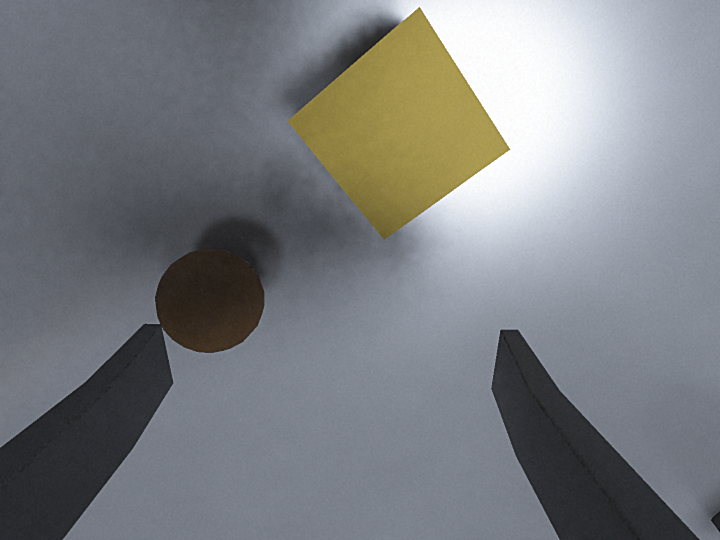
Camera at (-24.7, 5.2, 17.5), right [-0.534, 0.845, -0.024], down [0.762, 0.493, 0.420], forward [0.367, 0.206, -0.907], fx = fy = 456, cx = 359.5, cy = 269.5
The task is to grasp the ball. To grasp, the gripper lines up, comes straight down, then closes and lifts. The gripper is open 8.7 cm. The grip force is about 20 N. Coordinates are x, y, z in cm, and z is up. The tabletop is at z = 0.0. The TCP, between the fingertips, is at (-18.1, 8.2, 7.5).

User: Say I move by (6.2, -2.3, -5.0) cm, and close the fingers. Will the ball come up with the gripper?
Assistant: No.
